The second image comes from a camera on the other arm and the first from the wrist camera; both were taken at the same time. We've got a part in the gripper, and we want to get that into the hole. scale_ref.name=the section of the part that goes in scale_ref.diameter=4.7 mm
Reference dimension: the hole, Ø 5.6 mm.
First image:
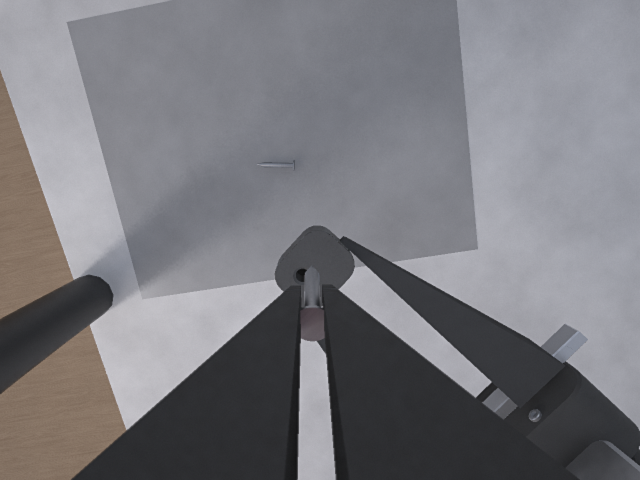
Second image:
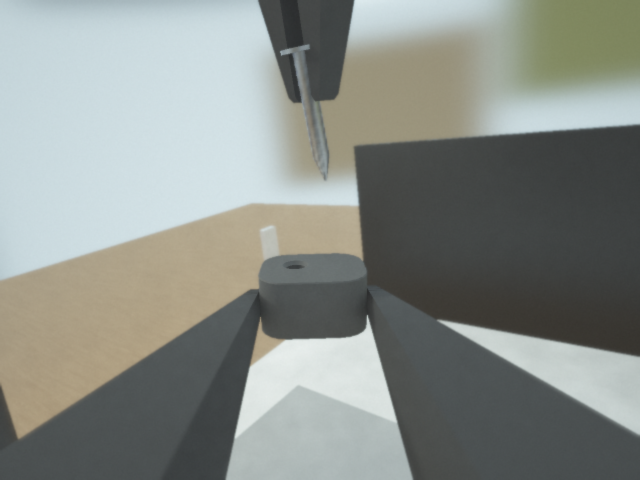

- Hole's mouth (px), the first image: (302, 275)
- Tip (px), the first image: (311, 266)
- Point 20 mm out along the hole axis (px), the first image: (301, 290)
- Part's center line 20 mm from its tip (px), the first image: (312, 295)
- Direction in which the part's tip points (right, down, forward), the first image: [-0.01, -0.37, 0.93]
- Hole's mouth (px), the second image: (295, 264)
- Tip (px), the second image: (325, 180)
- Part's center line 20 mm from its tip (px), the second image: (312, 108)
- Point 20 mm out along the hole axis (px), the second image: (292, 196)
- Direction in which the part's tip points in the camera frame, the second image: [0.19, 0.90, 0.39]
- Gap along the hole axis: 0.0236 m
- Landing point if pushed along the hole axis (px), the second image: (327, 259)
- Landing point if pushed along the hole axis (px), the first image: (311, 252)

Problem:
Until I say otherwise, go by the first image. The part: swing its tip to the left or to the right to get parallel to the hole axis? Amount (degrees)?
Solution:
0°

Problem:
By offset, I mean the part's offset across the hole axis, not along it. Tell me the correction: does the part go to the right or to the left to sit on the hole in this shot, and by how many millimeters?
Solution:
To the left, 3.5 millimeters

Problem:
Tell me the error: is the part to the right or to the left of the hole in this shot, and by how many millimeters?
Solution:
To the right, 3.5 millimeters

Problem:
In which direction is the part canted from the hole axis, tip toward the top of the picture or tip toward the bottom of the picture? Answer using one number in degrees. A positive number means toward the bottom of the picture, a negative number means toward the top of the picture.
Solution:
-13

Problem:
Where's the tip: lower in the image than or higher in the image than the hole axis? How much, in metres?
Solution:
0.0095 m higher

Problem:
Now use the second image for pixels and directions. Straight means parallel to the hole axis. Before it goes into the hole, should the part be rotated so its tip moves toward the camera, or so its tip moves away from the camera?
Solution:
It should be rotated so its tip moves toward the camera.

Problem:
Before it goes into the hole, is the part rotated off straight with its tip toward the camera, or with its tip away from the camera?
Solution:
It's rotated with its tip away from the camera.
